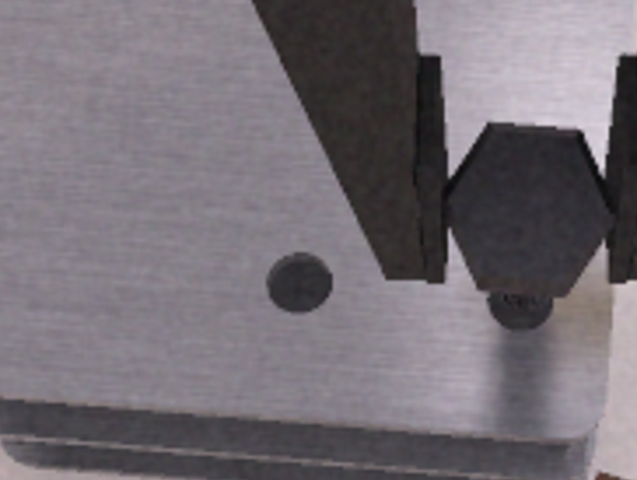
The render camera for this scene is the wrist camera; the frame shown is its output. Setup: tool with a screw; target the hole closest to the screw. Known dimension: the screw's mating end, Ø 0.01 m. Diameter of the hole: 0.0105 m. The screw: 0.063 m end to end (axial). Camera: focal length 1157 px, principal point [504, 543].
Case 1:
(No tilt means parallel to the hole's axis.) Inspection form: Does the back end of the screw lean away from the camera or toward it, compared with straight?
The back end leans 21° toward the camera.
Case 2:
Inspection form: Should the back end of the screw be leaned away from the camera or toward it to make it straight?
The back end should be leaned 21° away from the camera.
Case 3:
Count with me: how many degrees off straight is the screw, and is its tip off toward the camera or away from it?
21 degrees, away from the camera.
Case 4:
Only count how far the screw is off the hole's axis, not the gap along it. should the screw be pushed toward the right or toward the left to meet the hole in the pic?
toward the left
